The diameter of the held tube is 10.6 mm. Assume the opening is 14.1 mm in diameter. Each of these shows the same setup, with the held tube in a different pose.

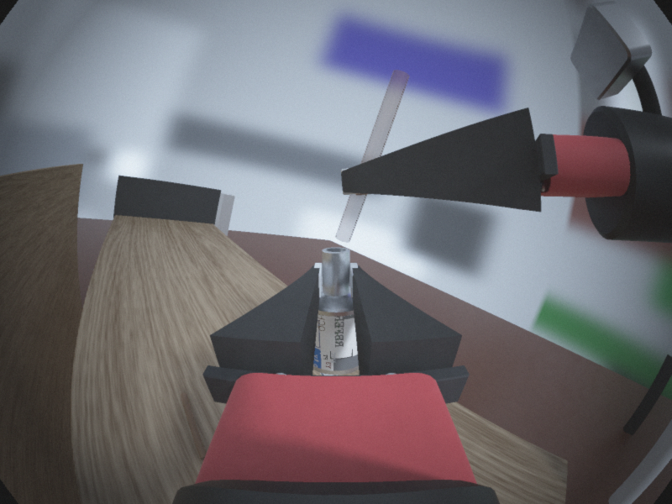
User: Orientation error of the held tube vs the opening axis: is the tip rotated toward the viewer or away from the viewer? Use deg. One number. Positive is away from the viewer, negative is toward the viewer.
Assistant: 12

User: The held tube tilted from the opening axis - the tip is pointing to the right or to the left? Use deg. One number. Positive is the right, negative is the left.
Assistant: -18
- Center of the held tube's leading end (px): (342,238)
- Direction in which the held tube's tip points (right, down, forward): [-0.31, 0.87, 0.39]
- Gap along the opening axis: 8.3 mm

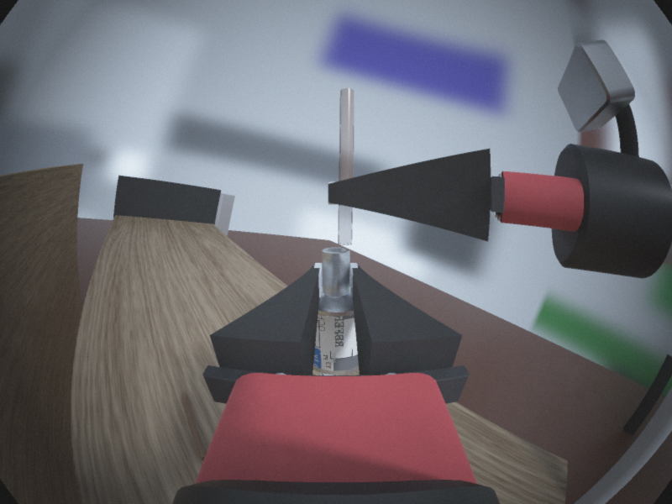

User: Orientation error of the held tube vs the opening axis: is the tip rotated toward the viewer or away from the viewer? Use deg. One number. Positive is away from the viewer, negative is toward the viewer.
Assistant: 0

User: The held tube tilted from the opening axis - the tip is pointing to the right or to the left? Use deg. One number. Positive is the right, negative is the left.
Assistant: -1
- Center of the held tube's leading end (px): (344,243)
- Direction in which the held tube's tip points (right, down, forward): [-0.02, 0.98, 0.21]
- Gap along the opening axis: 2.3 mm

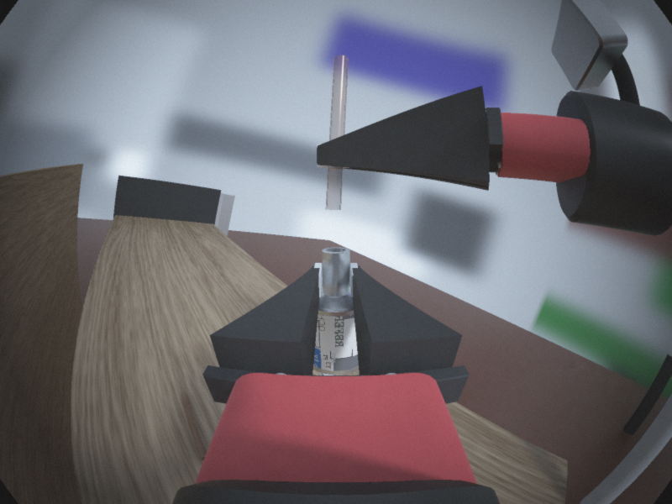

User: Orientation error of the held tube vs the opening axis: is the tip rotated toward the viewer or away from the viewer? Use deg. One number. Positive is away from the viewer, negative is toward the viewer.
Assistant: -1

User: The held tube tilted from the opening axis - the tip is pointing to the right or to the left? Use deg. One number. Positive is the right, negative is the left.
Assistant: -3
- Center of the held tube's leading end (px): (333,209)
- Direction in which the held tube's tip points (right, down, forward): [-0.05, 0.98, 0.20]
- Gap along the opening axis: 27.9 mm

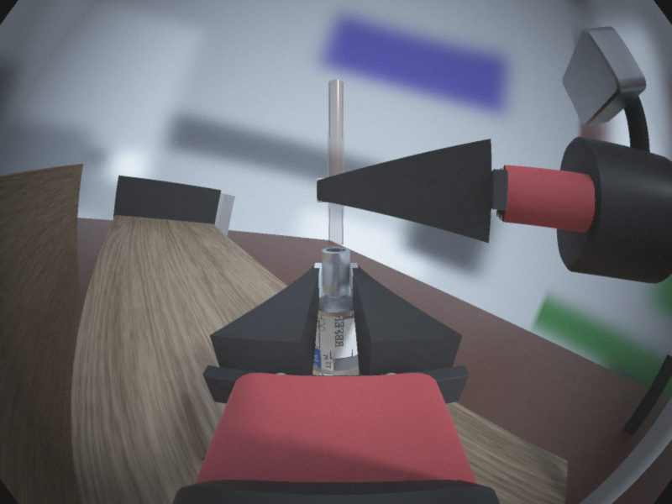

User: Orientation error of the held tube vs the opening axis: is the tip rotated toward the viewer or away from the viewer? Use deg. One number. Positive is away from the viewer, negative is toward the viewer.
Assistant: 0

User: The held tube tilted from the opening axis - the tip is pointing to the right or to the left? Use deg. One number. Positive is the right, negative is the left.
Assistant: 0
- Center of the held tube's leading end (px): (335,243)
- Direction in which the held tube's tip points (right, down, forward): [0.00, 0.98, 0.21]
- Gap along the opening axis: 4.2 mm
